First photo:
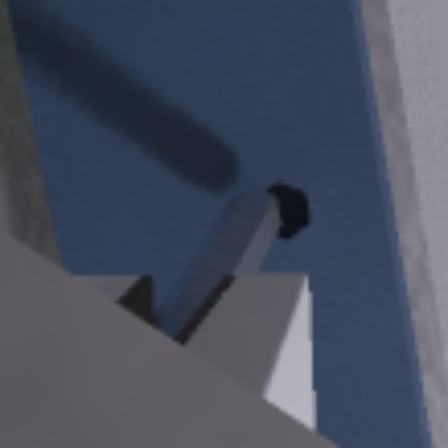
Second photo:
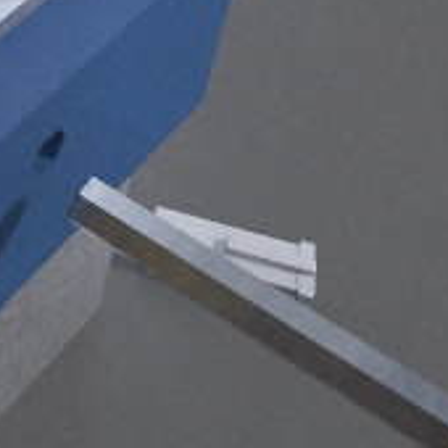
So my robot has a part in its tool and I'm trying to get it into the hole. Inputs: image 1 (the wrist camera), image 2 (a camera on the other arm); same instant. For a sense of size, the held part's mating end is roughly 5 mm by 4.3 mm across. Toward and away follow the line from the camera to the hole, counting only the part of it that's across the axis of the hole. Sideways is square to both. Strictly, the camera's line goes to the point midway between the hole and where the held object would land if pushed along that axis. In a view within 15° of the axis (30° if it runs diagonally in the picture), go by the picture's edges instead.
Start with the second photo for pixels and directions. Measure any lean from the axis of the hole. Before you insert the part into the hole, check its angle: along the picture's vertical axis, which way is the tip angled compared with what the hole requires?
Down

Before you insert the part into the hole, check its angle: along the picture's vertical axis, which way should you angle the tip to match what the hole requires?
Up

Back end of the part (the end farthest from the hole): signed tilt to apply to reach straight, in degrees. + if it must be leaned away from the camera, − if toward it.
-2°

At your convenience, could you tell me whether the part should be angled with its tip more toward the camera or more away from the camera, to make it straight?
Away

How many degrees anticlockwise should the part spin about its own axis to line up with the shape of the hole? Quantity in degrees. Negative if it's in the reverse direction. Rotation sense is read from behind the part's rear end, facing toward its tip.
0
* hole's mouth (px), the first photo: (282, 211)
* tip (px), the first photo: (254, 212)
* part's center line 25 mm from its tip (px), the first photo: (207, 295)
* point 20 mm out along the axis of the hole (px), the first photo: (246, 257)
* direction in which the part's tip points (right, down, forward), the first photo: [0.00, -0.28, 0.96]
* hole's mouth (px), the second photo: (48, 152)
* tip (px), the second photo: (79, 198)
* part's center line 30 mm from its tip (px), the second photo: (419, 411)
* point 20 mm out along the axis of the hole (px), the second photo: (246, 289)
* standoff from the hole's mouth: 4.4 mm
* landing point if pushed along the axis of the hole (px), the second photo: (40, 170)
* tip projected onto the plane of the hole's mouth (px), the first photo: (262, 203)
